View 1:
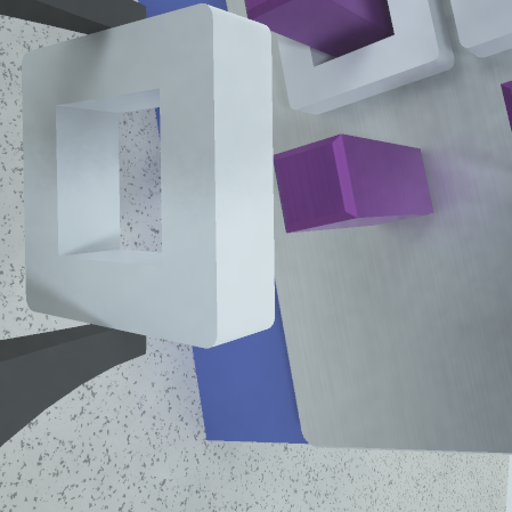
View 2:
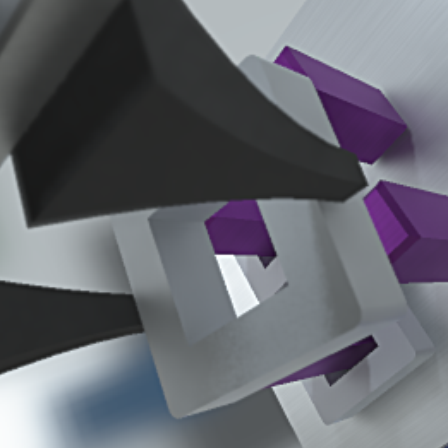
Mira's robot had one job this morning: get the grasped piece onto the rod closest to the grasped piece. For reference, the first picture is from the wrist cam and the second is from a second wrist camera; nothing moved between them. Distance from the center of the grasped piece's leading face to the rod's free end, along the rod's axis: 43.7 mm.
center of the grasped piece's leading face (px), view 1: (166, 179)
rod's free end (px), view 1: (308, 184)
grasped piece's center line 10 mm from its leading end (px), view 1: (127, 179)
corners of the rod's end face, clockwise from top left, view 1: (275, 160), (332, 143), (345, 211), (286, 224)
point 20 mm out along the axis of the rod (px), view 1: (263, 183)
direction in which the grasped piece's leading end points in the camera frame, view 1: [0.62, -0.02, 0.79]
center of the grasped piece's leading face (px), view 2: (265, 249)
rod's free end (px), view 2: (371, 232)
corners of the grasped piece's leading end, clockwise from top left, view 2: (160, 202), (308, 71), (412, 313), (228, 405)
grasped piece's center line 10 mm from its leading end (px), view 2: (230, 248)
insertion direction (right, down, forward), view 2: [0.59, 0.00, 0.81]
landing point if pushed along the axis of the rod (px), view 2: (379, 254)
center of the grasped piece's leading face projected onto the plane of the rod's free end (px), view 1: (286, 184)
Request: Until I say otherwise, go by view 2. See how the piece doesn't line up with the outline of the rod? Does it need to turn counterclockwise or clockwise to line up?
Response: counterclockwise
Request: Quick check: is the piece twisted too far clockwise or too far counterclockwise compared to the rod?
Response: clockwise
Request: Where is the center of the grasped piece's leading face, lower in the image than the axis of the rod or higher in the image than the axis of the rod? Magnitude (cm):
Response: 0.61 cm lower
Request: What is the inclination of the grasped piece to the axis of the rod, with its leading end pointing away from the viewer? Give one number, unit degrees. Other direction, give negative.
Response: 2
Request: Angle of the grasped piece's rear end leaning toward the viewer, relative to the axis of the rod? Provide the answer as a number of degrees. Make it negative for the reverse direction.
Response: 2
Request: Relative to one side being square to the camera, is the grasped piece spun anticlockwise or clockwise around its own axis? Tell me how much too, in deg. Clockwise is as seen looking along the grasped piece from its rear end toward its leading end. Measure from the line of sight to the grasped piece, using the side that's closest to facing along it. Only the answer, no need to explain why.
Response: 28° anticlockwise
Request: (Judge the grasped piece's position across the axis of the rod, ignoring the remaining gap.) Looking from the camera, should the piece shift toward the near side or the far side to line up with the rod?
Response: Far side
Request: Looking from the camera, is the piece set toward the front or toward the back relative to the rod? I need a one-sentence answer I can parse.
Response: It is set toward the front.
